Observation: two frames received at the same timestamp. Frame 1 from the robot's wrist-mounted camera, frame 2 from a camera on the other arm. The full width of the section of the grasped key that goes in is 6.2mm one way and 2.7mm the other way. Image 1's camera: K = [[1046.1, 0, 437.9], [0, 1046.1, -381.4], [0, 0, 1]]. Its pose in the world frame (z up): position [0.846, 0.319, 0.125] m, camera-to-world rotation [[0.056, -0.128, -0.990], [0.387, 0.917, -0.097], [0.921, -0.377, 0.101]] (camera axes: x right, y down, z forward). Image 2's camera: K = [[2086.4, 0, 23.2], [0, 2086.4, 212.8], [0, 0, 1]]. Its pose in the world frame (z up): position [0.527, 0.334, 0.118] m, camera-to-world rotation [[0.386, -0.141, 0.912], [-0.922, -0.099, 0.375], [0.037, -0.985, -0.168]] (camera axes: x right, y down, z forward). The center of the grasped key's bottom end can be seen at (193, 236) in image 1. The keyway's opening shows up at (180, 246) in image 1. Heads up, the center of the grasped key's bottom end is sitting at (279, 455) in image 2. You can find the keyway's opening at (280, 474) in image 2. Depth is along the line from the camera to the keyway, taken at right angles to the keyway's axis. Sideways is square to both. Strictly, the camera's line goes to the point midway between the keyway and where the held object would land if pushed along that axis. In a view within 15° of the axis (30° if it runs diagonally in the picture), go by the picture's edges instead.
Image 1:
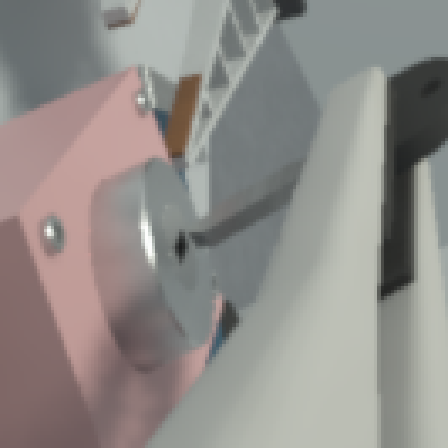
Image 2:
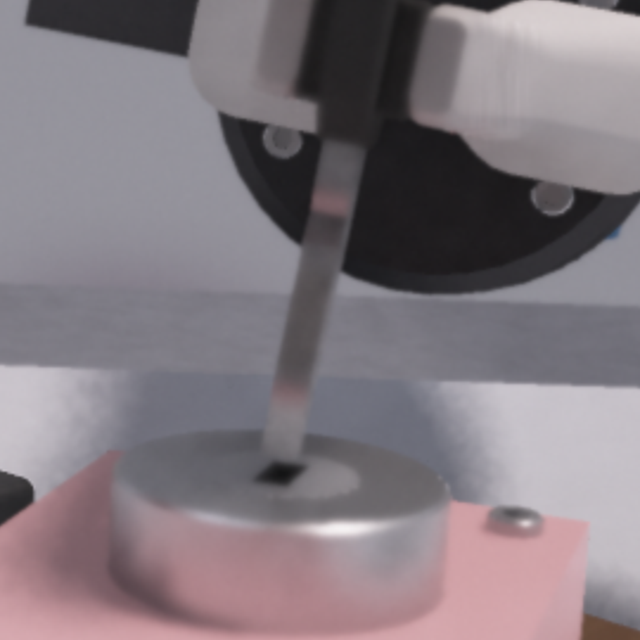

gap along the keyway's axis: 2 mm
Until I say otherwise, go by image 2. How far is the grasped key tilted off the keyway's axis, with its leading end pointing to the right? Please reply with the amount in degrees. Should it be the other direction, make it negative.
-8
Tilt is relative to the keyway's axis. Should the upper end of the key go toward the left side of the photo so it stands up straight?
Yes
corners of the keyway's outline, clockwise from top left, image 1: (181, 227), (188, 246), (180, 266), (173, 247)
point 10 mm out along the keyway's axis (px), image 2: (288, 348)
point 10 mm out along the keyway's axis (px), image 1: (244, 217)
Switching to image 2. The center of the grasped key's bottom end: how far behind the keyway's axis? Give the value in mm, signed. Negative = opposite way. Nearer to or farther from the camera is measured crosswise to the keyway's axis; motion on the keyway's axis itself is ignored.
-1
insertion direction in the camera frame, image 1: [-0.92, 0.38, -0.10]
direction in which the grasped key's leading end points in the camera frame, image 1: [-0.87, 0.50, 0.00]
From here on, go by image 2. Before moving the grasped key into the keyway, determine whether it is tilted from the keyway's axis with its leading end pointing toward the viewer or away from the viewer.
toward
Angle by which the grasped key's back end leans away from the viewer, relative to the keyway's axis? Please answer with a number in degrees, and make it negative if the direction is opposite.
5
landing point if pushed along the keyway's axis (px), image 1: (182, 242)
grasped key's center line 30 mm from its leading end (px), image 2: (360, 71)
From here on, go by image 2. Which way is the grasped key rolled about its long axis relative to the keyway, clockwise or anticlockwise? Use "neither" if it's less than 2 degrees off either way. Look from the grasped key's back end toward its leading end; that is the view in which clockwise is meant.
anticlockwise
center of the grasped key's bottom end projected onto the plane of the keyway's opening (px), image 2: (278, 478)
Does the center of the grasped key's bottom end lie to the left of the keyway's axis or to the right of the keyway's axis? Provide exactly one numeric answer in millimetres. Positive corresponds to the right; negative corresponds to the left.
0
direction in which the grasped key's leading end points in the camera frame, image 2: [-0.19, 0.98, 0.10]
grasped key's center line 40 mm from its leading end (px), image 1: (426, 104)
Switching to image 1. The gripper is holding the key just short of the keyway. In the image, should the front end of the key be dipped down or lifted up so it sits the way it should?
up
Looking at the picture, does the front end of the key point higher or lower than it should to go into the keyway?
lower
